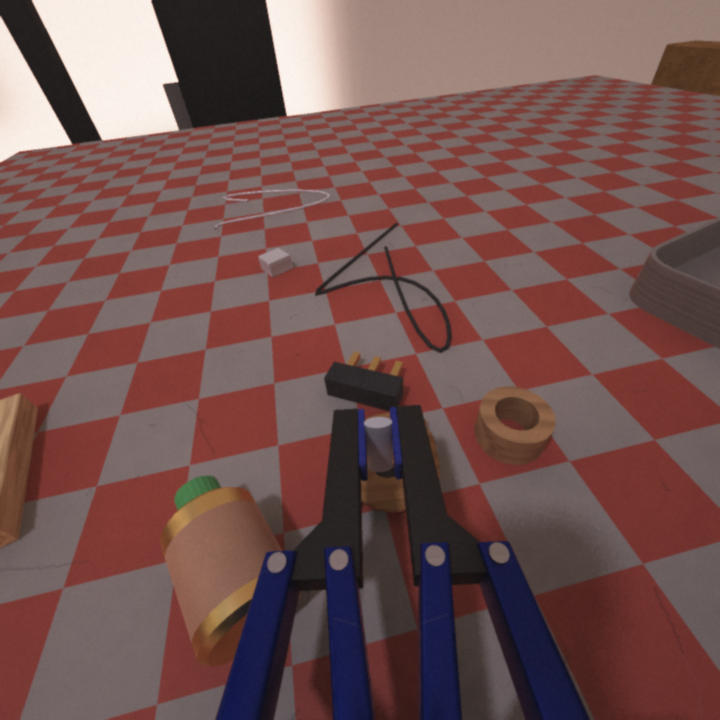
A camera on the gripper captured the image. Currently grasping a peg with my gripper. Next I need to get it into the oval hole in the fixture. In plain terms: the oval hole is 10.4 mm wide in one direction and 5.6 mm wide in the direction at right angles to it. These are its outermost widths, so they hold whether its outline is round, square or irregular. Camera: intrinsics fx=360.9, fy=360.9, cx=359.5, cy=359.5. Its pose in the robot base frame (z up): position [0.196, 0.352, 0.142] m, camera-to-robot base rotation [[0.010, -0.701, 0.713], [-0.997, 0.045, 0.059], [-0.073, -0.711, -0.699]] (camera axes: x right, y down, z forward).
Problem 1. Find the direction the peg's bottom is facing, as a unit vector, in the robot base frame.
[0.00, 0.00, -1.00]
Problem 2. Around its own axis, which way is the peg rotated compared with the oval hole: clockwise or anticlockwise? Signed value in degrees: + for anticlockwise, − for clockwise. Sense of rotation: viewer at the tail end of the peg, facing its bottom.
0.0
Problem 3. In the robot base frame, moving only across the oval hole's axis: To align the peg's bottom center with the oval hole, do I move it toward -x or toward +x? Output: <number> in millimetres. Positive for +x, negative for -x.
3.7
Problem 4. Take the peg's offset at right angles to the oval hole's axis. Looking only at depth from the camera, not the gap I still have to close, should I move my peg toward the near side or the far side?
Toward the far side.
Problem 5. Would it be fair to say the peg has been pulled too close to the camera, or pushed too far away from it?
pulled
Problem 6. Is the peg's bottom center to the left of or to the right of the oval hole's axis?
left
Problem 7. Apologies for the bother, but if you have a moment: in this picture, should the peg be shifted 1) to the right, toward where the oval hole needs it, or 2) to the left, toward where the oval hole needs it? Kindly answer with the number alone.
1
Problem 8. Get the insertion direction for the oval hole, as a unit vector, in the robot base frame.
[0.00, 0.00, -1.00]
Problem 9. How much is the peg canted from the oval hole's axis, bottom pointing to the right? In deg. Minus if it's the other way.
-0.1
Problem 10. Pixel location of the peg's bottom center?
[380, 466]
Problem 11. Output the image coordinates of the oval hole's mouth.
[388, 471]
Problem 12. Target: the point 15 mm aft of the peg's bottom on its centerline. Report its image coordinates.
[379, 445]
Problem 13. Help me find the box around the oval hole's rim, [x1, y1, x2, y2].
[375, 464, 401, 477]
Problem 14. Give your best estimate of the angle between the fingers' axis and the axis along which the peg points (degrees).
89.9
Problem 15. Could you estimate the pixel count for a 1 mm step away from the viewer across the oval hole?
2.3
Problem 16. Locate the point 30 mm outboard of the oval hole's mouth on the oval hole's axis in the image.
[386, 428]
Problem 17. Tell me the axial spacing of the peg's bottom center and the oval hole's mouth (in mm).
10.2
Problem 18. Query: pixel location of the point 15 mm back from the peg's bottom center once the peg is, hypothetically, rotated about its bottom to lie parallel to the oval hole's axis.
[379, 445]
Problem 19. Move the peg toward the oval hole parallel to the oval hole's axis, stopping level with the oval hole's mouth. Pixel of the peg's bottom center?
[381, 479]
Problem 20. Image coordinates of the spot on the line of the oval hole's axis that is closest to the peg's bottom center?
[387, 457]
